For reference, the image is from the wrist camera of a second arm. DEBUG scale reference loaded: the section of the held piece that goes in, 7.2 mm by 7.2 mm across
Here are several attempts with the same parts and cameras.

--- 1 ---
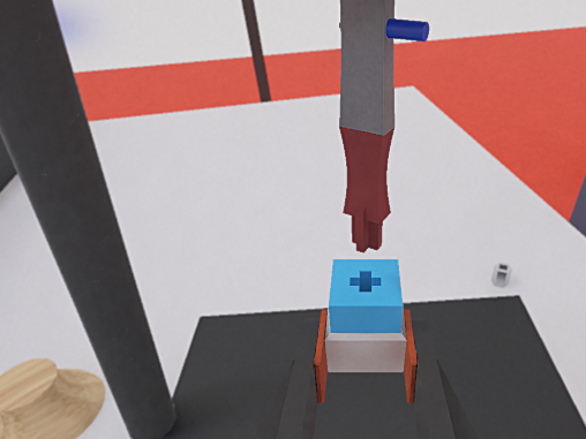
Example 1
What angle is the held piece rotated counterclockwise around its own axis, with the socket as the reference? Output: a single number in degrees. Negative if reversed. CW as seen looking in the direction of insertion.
-28

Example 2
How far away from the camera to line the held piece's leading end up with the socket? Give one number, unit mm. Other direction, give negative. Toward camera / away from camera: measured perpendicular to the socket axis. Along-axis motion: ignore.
0

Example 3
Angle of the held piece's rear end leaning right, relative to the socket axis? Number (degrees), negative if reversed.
0

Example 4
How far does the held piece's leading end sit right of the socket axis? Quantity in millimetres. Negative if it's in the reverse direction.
0

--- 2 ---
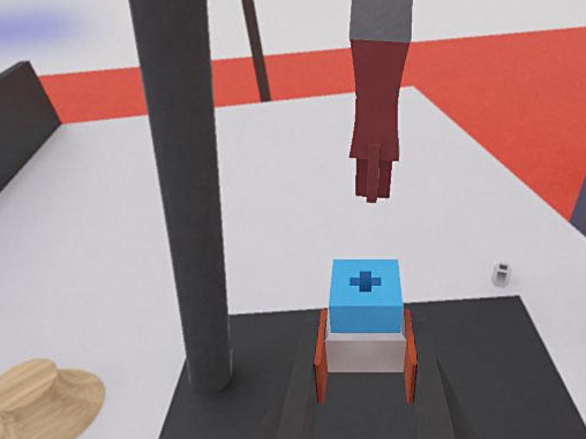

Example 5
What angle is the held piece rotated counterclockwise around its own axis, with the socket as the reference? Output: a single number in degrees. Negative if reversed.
-5

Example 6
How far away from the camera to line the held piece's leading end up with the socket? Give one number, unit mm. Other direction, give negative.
4

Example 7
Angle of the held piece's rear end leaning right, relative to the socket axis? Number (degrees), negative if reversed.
2

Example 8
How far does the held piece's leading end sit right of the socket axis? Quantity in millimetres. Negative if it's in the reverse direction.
2

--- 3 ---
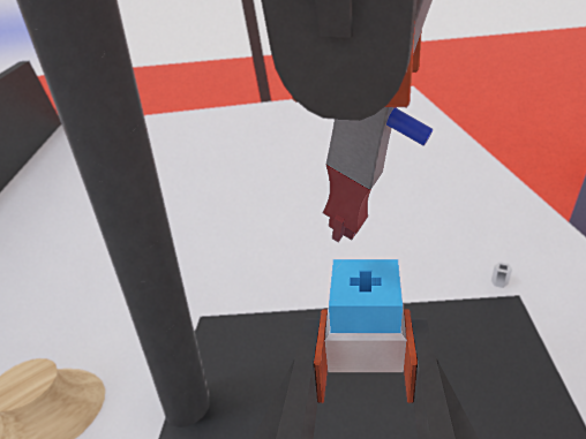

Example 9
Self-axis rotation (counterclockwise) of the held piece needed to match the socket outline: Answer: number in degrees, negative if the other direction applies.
28

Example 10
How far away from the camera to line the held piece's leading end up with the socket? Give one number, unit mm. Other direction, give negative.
-8

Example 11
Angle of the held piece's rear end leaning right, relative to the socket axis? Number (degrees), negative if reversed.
7

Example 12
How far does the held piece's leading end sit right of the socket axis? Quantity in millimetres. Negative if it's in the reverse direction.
-6

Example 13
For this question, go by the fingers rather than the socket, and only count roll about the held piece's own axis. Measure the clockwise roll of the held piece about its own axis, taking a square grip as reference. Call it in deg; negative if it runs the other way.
15

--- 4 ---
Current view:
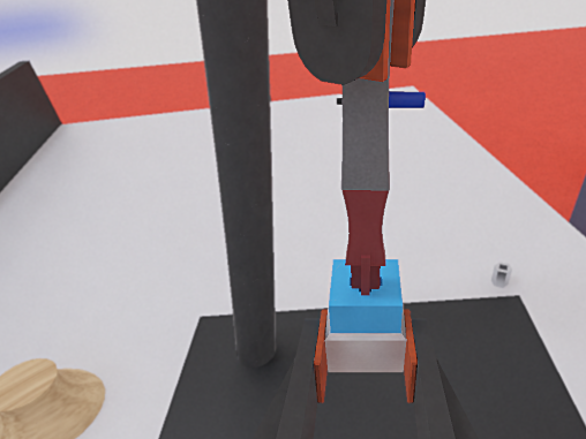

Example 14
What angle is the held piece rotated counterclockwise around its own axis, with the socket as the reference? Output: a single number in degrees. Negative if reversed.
-1

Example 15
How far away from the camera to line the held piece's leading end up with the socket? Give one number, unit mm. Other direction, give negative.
2

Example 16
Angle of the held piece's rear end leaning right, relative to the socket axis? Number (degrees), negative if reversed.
0

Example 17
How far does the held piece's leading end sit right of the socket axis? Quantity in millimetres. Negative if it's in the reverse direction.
0

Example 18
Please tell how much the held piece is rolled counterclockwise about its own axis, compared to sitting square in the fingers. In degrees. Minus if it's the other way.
28

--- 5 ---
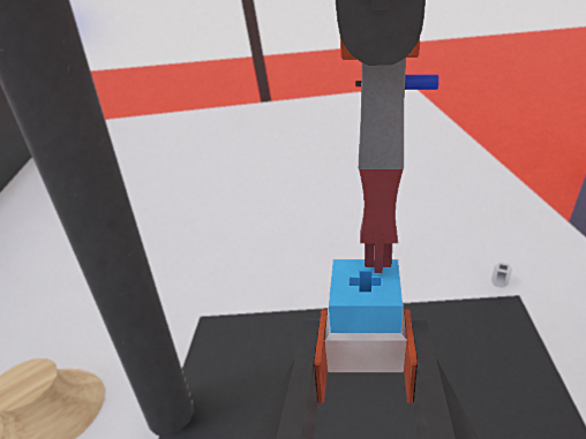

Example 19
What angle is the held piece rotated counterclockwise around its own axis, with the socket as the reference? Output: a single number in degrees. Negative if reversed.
0

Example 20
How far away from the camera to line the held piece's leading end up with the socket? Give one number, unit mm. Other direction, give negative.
-5

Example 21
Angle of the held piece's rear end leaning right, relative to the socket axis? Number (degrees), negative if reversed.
0

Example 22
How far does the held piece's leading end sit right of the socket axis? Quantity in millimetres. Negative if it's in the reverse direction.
3

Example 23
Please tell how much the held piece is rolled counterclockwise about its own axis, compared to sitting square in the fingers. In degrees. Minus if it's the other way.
0
